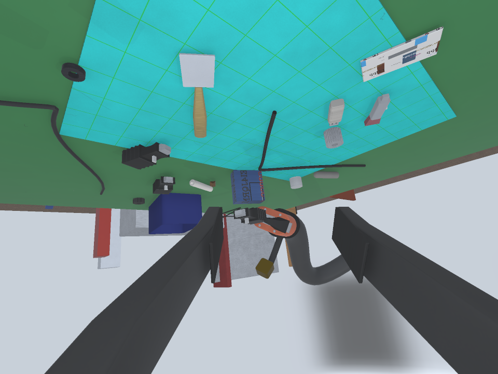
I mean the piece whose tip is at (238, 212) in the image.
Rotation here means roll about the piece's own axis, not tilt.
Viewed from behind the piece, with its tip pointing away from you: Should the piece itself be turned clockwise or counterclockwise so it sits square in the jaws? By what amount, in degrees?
29 degrees counterclockwise
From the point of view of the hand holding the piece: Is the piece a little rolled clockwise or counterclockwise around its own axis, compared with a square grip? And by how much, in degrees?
29 degrees clockwise
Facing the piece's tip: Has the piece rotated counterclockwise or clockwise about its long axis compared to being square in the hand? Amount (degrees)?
29 degrees counterclockwise
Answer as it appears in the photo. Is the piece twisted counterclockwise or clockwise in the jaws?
Counterclockwise
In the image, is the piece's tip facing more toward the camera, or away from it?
Toward
